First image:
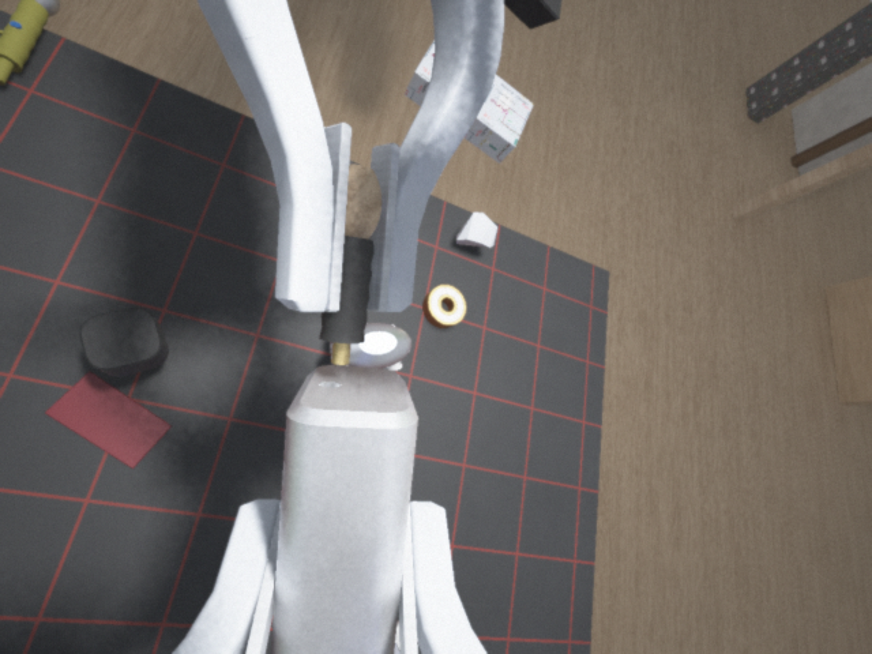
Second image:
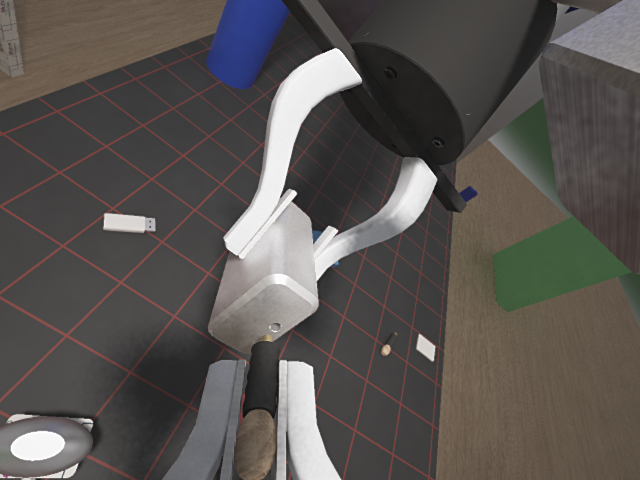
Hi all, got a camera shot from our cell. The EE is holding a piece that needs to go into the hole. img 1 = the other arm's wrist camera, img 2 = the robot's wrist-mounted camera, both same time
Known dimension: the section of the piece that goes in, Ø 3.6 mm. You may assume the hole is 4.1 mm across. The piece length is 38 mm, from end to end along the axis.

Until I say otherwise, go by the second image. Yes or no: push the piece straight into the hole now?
No. Shift the piece 2.6 mm right and 0.7 mm to the near side. Then slide it straight in.
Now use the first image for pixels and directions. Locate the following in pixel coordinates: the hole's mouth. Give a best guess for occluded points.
(330, 384)
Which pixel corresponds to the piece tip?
(340, 363)
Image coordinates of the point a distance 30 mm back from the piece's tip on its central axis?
(354, 212)
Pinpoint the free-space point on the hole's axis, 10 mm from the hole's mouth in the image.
(334, 334)
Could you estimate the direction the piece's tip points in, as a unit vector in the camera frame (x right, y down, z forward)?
[-0.11, 0.99, 0.10]
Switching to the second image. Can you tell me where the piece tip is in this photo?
(267, 338)
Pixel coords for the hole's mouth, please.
(275, 327)
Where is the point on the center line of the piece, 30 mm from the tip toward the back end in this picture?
(256, 435)
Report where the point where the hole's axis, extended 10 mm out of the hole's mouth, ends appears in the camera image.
(274, 352)
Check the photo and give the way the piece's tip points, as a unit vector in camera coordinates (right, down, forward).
[-0.05, -0.55, 0.83]
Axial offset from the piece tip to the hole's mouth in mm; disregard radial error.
4.0 mm
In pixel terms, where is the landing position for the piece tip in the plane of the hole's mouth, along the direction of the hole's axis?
(267, 328)
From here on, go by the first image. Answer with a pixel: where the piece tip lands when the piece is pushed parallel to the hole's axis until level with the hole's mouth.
(338, 382)
